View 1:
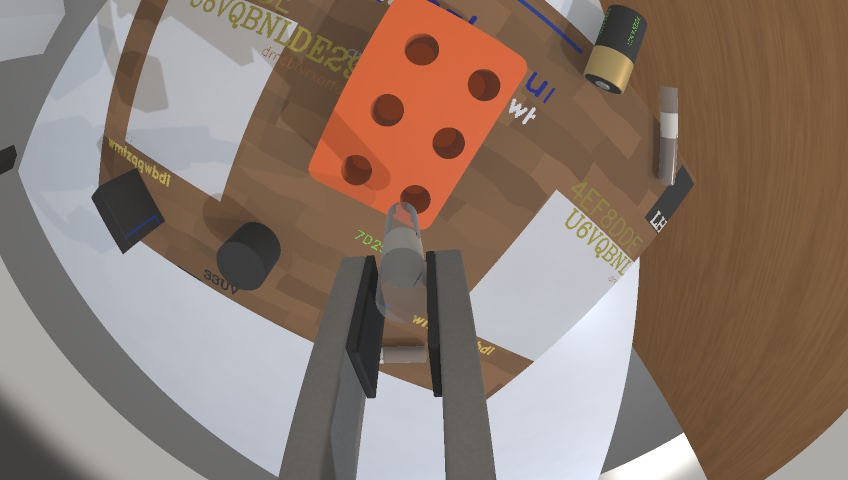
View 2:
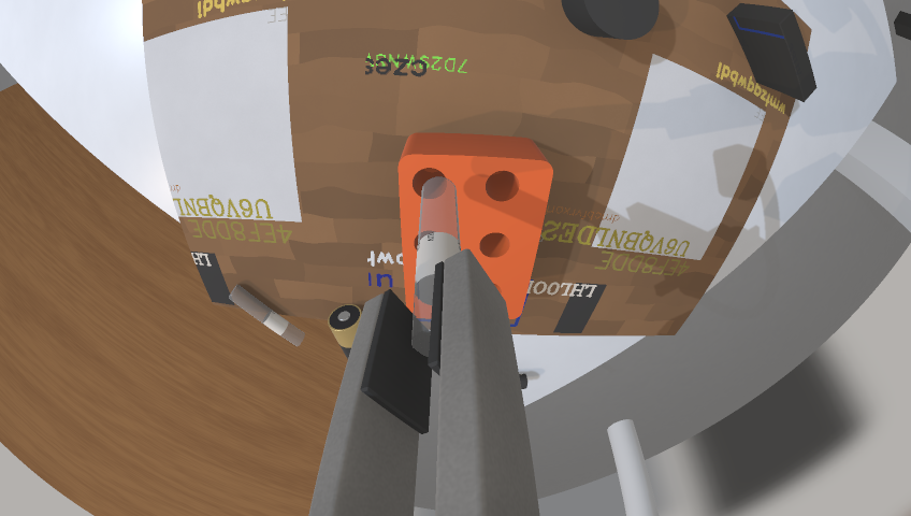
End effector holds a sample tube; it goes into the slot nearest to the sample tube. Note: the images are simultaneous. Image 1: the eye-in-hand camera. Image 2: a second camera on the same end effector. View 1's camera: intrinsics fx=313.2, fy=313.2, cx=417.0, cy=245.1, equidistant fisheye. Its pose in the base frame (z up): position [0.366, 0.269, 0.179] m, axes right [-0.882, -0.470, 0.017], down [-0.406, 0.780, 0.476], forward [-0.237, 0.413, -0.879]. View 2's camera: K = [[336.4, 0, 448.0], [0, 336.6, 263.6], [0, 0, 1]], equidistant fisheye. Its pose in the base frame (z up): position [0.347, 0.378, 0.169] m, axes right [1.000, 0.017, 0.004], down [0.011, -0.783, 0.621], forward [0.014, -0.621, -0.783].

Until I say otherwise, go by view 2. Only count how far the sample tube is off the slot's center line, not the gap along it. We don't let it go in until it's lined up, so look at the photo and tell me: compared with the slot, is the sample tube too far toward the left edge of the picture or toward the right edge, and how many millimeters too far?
Toward the right edge, 4 mm
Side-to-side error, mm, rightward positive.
4 mm
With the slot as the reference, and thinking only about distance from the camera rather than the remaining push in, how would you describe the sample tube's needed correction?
Further from the camera
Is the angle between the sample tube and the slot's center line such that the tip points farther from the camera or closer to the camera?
closer
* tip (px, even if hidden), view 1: (402, 215)
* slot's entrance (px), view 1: (415, 199)
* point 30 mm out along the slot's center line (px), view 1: (416, 225)
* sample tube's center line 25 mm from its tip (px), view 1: (402, 235)
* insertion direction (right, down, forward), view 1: [-0.02, -0.48, 0.88]
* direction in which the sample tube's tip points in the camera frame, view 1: [-0.05, -0.39, 0.92]
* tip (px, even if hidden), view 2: (439, 190)
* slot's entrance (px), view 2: (429, 183)
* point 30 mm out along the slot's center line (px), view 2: (425, 218)
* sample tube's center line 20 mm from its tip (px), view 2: (439, 220)
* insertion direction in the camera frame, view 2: [0.00, -0.62, 0.78]
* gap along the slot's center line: 16 mm
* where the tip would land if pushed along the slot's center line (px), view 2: (439, 174)
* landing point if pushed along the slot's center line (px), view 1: (403, 203)
